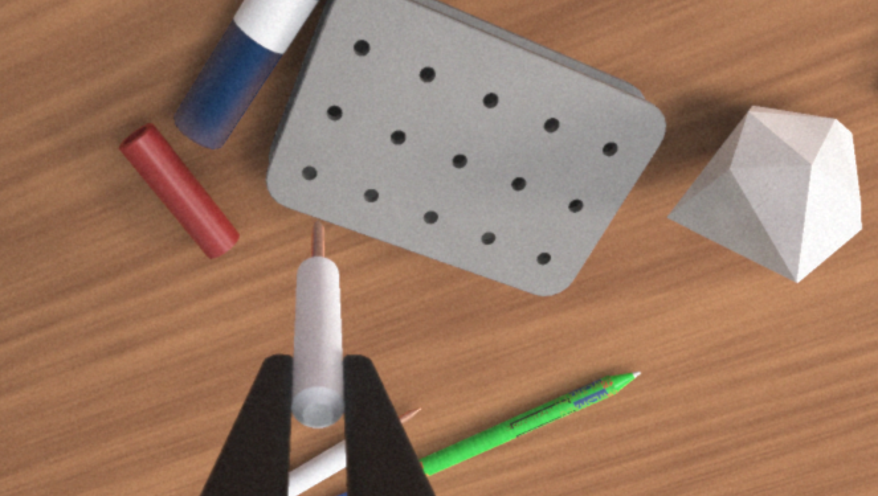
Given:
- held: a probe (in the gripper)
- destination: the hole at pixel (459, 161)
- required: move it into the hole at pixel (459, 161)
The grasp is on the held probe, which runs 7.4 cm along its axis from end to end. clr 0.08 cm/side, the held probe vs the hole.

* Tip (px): (317, 220)
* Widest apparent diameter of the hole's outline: 16 px
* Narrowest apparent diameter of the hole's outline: 14 px
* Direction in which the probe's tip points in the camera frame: [-0.03, -0.52, 0.85]
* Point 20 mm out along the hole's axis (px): (470, 189)
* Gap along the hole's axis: 0.044 m
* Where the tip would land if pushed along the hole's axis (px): (317, 153)
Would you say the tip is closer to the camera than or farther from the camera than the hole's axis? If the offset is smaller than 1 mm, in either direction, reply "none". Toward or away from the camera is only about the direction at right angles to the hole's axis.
Closer
